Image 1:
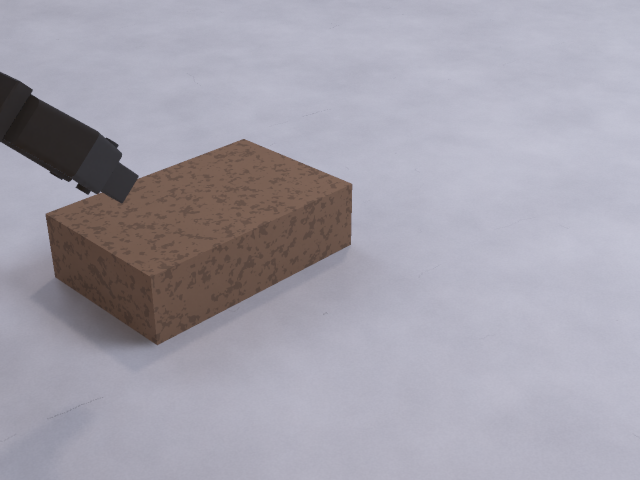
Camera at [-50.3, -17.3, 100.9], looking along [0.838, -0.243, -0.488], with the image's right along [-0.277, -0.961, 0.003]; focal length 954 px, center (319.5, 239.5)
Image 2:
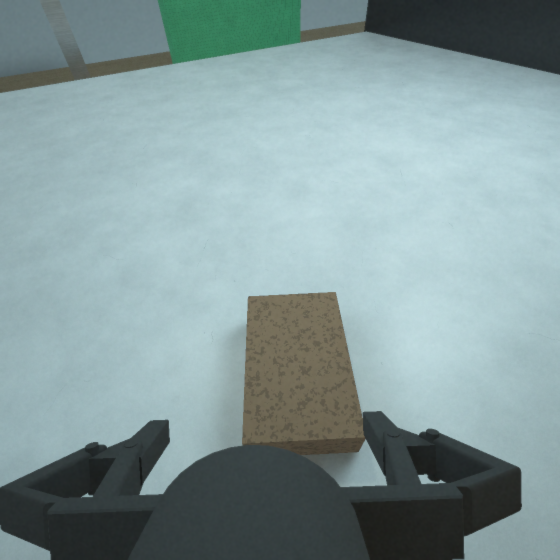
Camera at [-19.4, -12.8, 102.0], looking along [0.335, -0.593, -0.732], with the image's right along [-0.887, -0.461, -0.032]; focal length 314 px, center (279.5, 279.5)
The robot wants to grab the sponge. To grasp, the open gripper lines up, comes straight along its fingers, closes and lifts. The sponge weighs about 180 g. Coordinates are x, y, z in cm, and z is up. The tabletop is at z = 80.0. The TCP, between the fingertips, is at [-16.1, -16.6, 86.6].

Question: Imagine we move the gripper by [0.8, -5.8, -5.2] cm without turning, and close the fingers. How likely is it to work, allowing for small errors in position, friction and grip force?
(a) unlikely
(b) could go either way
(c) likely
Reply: c

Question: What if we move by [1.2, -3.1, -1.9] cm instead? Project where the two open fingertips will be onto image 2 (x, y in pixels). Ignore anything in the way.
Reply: [199, 381] and [353, 375]

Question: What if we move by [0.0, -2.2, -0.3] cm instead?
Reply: [199, 392] and [375, 385]
